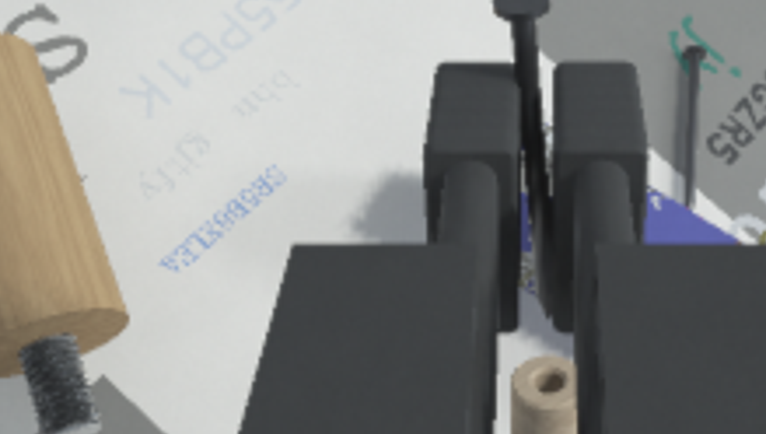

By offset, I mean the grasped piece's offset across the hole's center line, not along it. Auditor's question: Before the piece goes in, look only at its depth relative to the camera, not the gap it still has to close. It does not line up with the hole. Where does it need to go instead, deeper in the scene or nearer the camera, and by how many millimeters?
Nearer the camera, 1.1 mm
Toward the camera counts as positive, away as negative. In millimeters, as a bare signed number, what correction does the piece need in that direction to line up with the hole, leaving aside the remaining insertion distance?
1.1
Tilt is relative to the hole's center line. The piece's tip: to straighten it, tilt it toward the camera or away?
Toward, by 4°.
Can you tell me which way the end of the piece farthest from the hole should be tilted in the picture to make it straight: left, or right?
Right
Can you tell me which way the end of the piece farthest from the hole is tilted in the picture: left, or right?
Left
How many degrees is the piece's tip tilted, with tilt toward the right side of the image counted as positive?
4°
